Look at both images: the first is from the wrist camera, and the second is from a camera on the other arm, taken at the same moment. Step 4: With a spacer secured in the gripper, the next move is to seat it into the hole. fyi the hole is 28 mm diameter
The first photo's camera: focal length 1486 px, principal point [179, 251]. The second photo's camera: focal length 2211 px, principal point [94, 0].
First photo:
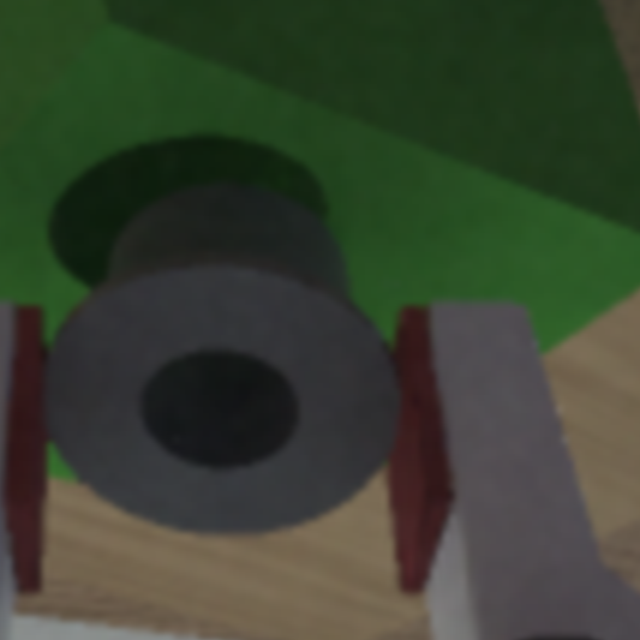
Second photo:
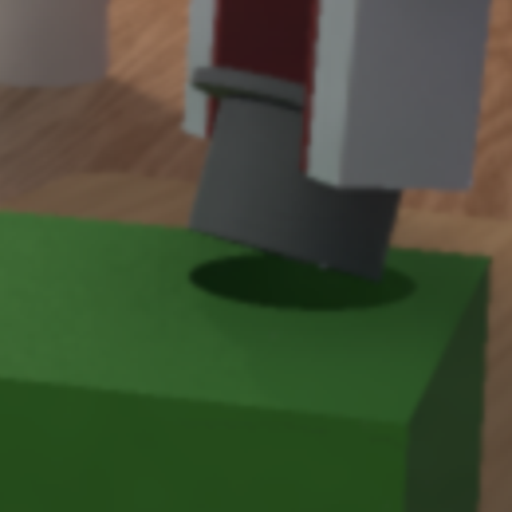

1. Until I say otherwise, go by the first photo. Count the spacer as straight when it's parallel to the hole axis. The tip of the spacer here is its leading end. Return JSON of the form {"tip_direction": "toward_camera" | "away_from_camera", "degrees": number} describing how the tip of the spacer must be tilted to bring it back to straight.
{"tip_direction": "toward_camera", "degrees": 18}
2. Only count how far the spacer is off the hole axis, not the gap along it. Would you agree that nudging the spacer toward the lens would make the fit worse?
No
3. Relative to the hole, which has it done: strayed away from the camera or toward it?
away
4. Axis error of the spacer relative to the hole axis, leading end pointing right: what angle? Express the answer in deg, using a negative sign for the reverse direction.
7
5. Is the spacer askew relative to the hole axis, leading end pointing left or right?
Right
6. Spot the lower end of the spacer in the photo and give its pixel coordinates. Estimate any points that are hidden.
[228, 283]
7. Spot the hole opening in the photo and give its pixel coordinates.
[188, 227]
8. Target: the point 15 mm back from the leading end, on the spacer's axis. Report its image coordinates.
[221, 381]
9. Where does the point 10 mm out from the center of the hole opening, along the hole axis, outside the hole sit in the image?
[197, 310]
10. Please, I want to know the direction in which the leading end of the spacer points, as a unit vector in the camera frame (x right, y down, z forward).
[0.07, -0.59, 0.81]
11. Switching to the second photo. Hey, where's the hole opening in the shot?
[302, 280]
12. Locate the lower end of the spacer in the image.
[282, 255]
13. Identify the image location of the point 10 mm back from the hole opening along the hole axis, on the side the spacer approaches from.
[305, 200]
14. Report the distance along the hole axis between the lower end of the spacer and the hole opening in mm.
4.2 mm
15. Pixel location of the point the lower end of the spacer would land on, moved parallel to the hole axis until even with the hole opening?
[281, 289]
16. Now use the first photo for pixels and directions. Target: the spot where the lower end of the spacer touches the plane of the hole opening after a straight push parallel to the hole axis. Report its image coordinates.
[223, 249]
